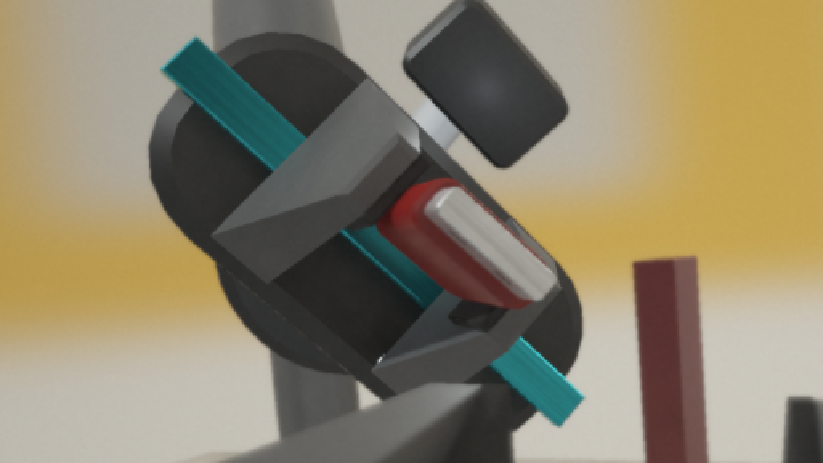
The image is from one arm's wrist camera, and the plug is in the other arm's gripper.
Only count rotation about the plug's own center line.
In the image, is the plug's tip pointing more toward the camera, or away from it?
toward
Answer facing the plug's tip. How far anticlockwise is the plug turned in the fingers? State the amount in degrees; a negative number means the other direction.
2
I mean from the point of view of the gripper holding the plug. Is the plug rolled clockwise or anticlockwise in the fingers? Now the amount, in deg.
clockwise, 2 deg
